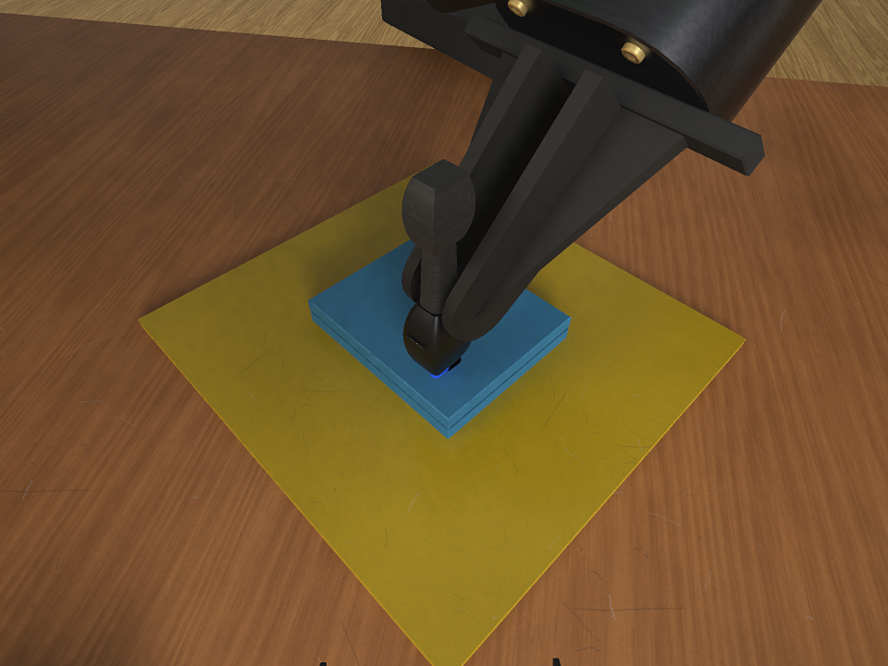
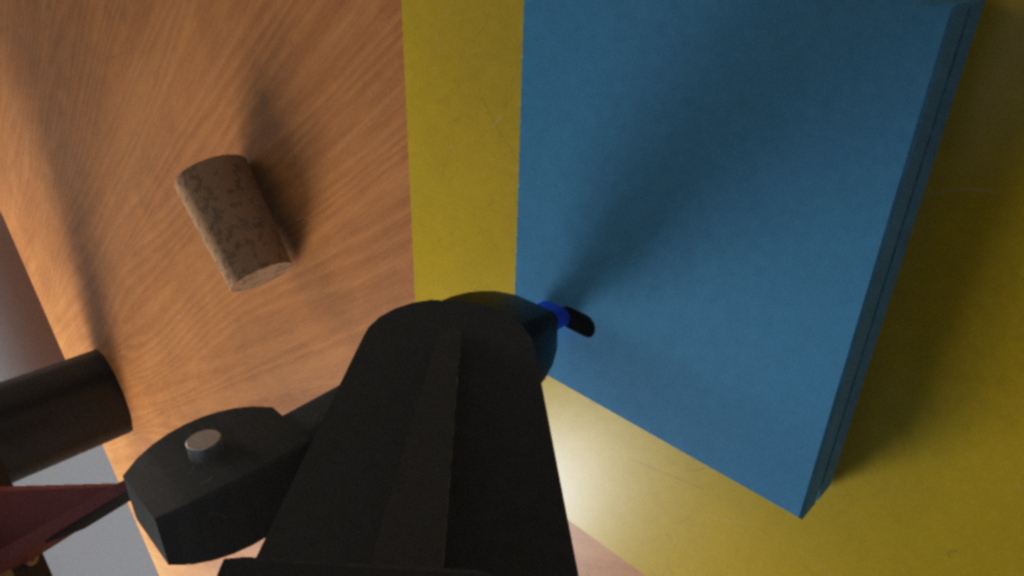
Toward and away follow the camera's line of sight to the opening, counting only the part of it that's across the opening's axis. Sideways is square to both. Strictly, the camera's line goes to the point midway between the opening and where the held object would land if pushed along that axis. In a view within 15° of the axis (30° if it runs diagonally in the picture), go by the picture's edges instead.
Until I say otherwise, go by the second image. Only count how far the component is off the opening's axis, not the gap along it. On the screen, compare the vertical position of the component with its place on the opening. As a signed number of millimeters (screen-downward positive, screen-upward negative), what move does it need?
+3.2 mm
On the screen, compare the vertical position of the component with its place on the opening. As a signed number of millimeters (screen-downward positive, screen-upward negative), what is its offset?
-3.2 mm
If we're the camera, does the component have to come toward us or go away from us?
toward us
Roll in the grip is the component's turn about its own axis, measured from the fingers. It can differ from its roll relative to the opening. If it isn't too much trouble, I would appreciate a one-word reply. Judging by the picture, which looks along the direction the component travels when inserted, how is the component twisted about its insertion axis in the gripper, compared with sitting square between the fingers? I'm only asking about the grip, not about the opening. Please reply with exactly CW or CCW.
CCW
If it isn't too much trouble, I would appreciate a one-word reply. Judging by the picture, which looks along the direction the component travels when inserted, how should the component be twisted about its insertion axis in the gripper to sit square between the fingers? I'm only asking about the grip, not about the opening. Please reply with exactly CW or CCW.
CW
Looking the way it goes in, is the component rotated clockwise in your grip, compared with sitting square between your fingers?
No
